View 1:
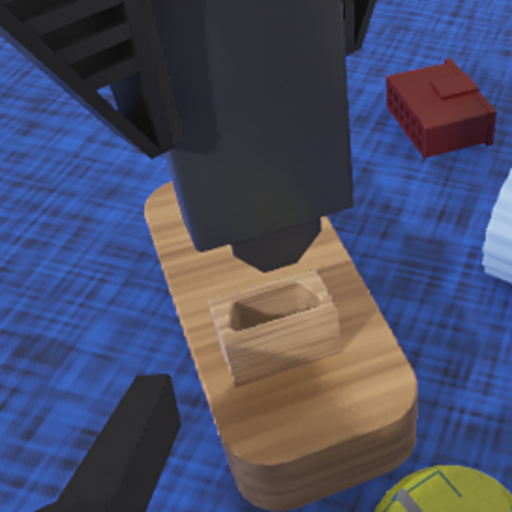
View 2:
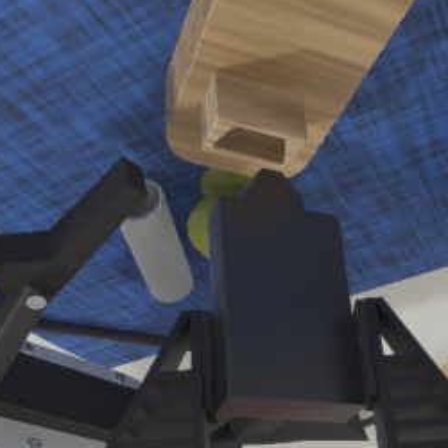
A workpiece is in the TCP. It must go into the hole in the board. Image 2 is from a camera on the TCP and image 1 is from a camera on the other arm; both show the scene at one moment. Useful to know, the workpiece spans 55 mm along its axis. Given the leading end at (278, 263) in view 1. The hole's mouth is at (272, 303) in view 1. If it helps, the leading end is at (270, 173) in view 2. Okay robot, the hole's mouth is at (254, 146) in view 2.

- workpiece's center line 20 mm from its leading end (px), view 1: (263, 173)
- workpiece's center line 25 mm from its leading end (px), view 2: (279, 272)
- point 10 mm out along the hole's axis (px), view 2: (257, 182)
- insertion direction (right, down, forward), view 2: [-0.09, -0.91, 0.40]
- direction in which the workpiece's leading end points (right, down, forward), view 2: [-0.09, -0.91, 0.40]
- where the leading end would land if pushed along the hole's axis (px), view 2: (267, 144)
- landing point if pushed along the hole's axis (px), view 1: (283, 294)
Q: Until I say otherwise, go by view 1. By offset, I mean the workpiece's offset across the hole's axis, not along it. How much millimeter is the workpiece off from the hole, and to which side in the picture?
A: 2.3 mm to the right
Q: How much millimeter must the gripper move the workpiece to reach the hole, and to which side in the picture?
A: 2.3 mm to the left
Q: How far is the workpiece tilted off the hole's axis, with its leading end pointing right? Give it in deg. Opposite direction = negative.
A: 0.0
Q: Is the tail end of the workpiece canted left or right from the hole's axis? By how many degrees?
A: 0.0°
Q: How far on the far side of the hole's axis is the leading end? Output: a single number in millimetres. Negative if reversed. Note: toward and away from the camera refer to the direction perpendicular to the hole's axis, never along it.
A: 1.8
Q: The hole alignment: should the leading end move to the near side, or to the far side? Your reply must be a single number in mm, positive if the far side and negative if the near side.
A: -1.8
